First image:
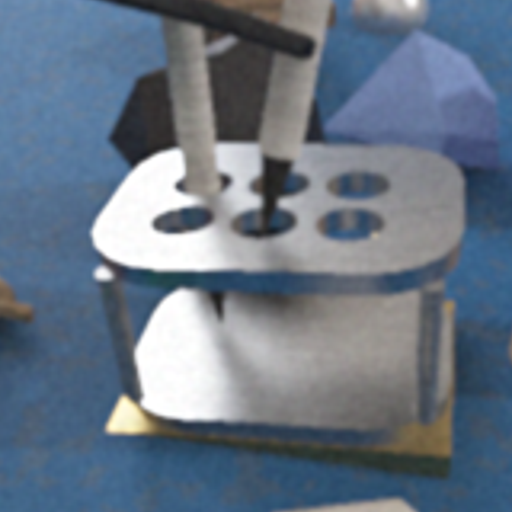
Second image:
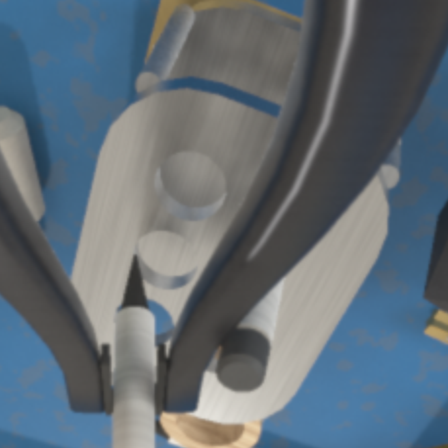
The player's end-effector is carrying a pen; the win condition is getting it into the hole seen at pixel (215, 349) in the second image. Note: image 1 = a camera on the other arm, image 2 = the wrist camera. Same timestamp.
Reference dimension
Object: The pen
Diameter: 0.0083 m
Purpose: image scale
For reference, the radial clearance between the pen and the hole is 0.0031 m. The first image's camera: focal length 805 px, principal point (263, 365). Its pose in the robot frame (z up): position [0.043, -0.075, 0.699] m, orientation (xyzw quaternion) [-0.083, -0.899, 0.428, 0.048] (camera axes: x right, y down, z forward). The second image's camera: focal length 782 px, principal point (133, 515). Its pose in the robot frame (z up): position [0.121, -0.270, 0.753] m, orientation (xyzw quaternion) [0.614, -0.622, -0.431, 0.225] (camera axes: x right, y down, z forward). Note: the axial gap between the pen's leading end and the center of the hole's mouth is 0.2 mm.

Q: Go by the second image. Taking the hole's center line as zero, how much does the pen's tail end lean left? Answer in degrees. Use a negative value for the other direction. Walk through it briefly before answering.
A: Leading end at (135, 255)
30 mm back along its center line: (134, 371)
If it were straight, that would be at (100, 341)
The difference has a component of 39.5 px right
At about 4.97 px/mm, that's 39.5 / 4.97 = 7.9 mm
Its tail end leans asin(7.9 / 30) = 15° that way, so its leading end points left
Answer: -15
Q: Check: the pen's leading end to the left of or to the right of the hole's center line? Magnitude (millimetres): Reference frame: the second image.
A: Left, 24.2 mm
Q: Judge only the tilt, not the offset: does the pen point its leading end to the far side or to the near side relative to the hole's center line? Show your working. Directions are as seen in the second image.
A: If it were straight, the pen would be seen about 36° from end-on
It's seen about 49° from end-on
Its tail end leans 49 - 36 = 13° to the far side, so its leading end points to the near side
Answer: Near side
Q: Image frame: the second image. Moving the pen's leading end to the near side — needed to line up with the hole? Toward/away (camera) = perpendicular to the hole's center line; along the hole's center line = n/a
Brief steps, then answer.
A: The second image: leading end at (135, 255), hole at (215, 349)
The first image: leading end at (263, 236), hole at (358, 185)
Let g be the gap along the axis, d the offset away from the second image's camera, and s the offset to the right in the second image
s ≈ -24.2 mm
In the second image it looks -15.5 mm out along the axis: 0.64 g + 0.76 d + 0.08 s = -15.5
In the first image it looks -9.7 mm out along the axis: 0.9 g - 0.03 d + 0.43 s = -9.7
Solving: g = 0.2 mm, d = -18.0 mm
Answer: No
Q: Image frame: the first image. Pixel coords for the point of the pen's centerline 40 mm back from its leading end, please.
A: (302, 30)
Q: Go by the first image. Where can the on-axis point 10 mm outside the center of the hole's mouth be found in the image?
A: (358, 143)
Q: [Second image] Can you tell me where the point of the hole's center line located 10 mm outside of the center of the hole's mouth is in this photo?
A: (208, 377)
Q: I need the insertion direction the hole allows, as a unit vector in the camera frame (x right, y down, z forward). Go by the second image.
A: [0.23, -0.76, 0.60]
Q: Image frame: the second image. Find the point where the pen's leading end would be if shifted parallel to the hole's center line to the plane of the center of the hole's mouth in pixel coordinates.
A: (135, 254)
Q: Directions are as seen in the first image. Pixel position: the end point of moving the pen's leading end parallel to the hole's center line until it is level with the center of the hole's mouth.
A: (263, 237)
